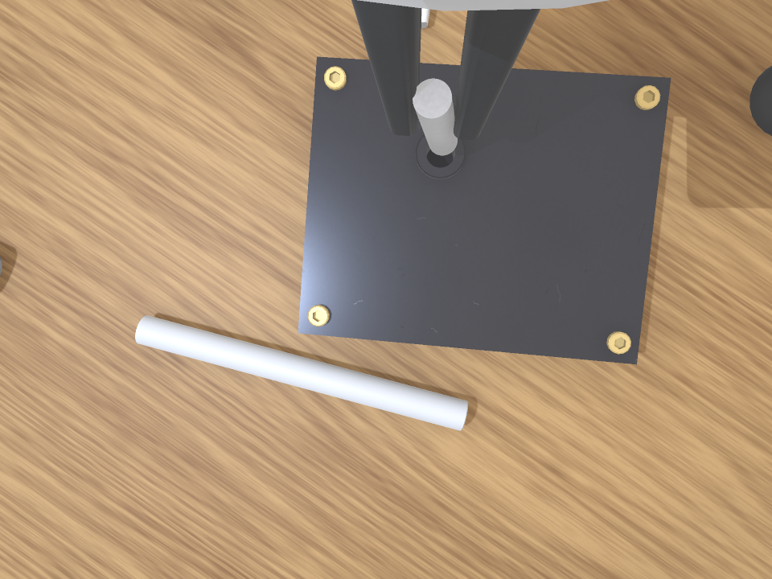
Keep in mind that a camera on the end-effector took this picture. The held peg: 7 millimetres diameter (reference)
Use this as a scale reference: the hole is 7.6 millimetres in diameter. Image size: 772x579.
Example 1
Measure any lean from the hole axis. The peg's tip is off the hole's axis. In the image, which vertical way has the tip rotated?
Down

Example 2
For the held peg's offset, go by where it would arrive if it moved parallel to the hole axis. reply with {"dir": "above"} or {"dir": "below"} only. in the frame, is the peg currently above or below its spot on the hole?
{"dir": "above"}

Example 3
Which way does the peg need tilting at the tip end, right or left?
Left

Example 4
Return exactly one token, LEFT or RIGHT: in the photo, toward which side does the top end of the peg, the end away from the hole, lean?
LEFT

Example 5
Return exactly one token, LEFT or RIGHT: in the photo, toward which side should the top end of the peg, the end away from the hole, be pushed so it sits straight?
RIGHT
